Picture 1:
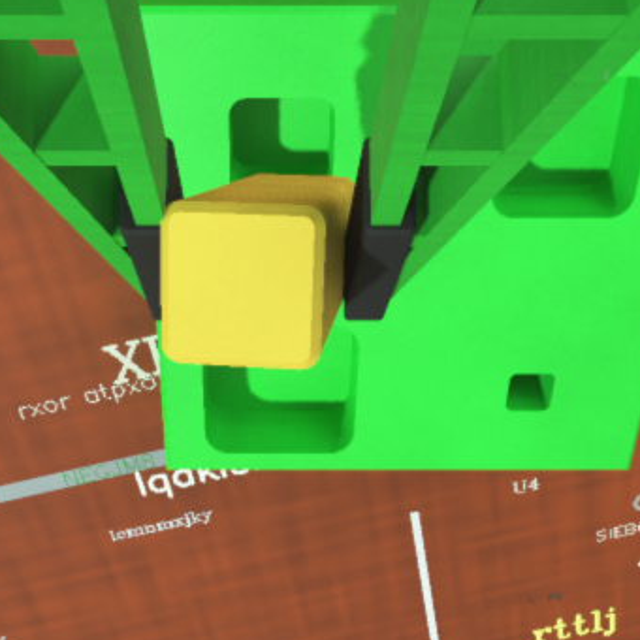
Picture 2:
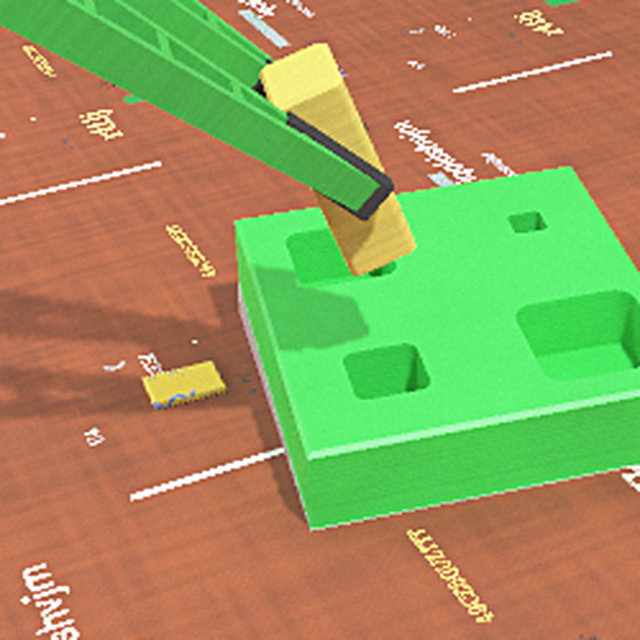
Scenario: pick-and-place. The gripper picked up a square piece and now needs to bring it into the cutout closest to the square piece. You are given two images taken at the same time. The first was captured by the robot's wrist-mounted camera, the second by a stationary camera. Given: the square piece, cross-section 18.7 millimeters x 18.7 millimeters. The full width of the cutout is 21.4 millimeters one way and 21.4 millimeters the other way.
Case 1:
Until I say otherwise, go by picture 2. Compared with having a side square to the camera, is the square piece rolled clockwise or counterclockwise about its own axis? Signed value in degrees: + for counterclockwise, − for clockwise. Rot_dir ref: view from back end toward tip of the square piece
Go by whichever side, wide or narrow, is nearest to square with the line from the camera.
-2

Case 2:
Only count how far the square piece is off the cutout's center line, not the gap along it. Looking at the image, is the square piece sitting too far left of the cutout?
Yes

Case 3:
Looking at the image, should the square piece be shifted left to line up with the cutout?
No

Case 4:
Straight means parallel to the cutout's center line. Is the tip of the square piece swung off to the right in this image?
Yes.

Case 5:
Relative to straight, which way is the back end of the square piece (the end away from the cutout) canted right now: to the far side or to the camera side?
Camera side

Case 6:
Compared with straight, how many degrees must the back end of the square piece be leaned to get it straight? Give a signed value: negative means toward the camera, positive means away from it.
+12°

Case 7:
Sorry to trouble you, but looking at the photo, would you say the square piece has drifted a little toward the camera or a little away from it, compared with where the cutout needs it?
away

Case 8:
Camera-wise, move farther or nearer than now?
Nearer
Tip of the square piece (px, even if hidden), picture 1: (300, 230)
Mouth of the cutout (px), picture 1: (281, 150)
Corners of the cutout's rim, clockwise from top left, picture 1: (228, 98), (336, 98), (332, 199), (230, 199)
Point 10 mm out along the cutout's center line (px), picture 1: (282, 168)
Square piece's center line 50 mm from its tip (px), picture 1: (257, 271)
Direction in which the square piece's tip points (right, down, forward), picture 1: [0.14, -0.27, 0.95]
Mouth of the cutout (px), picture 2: (386, 371)
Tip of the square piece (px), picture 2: (377, 243)
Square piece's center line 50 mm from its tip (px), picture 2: (316, 112)
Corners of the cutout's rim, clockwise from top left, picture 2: (340, 354), (414, 341), (434, 387), (357, 401)
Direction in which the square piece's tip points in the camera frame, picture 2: [0.30, 0.78, 0.55]
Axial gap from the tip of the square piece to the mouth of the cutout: 3.95 cm
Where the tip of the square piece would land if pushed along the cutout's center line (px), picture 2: (383, 365)
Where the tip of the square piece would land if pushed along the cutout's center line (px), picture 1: (295, 148)
